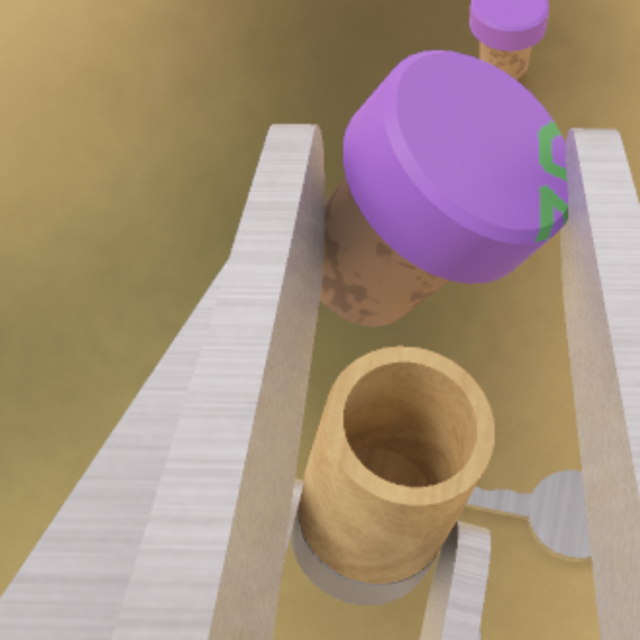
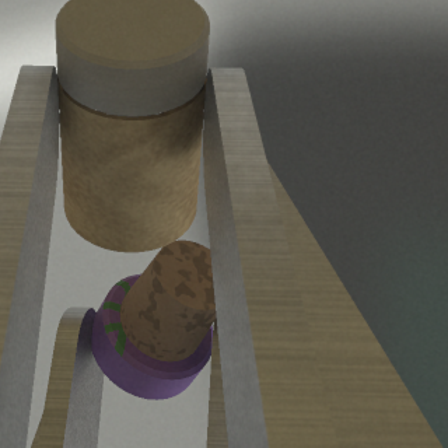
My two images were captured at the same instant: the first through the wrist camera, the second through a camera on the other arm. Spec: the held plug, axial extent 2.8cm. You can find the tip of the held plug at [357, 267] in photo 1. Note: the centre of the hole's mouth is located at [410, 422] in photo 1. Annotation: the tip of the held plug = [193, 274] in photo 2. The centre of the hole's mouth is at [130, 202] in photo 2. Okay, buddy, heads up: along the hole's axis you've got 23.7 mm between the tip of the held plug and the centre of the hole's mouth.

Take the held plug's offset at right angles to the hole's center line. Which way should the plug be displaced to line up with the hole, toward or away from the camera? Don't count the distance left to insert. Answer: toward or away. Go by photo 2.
toward

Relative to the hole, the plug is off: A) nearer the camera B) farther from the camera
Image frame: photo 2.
B

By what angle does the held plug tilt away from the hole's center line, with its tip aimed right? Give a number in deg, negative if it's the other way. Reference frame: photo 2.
+20

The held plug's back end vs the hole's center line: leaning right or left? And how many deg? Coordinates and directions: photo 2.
20° left

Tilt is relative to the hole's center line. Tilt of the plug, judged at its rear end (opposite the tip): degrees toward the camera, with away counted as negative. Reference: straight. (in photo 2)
-4°
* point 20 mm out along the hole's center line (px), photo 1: [443, 346]
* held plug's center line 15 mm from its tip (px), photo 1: [424, 201]
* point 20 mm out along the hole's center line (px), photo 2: [129, 280]
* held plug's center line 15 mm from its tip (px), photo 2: [164, 316]
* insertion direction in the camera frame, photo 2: [-0.01, -0.79, -0.62]
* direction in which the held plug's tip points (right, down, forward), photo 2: [0.33, -0.69, -0.65]
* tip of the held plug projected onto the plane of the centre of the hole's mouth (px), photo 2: [200, 183]
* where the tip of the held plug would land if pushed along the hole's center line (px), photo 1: [328, 365]
